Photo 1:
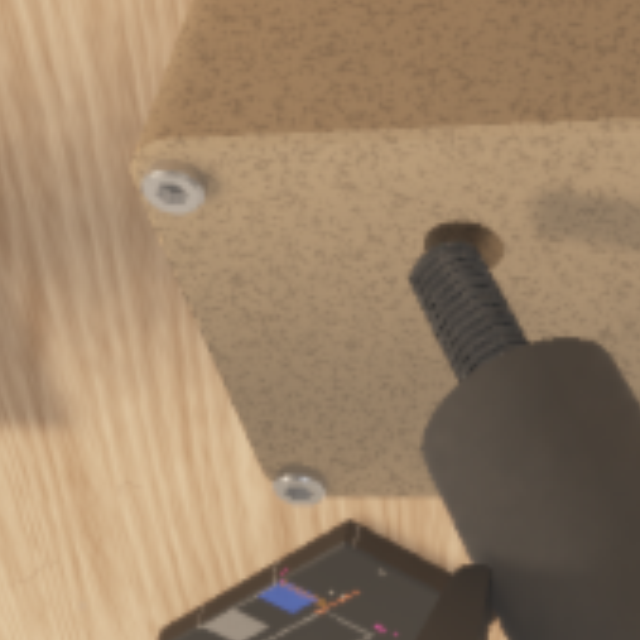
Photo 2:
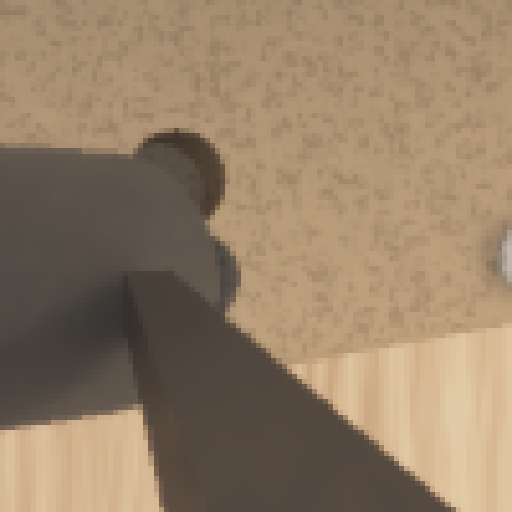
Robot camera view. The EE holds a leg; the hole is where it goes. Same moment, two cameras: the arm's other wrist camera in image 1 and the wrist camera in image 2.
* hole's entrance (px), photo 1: [464, 247]
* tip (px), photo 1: [443, 266]
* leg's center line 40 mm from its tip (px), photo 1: [620, 600]
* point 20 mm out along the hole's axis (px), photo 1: [440, 400]
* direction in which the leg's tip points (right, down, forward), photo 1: [-0.41, -0.59, 0.70]
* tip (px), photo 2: [197, 278]
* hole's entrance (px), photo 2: [175, 180]
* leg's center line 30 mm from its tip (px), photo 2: [32, 286]
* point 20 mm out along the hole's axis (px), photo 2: [199, 167]
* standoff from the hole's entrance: 9.9 mm
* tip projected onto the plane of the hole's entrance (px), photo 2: [186, 279]
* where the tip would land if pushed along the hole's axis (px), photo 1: [455, 193]
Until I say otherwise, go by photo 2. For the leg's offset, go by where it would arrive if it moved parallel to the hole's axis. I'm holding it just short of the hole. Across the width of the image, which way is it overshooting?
To the right.
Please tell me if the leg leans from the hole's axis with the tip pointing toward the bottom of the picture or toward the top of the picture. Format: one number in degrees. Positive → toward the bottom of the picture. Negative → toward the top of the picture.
-1
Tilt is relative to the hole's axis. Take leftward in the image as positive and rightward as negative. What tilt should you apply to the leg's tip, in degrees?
29°
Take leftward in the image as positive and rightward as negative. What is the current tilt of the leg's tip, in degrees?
-29°
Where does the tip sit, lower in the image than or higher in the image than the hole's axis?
lower
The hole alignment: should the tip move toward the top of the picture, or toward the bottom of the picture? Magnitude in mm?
up, 8.7 mm
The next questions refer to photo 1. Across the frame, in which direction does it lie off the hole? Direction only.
left
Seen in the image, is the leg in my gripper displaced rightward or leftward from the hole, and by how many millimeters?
Leftward, 1.8 mm
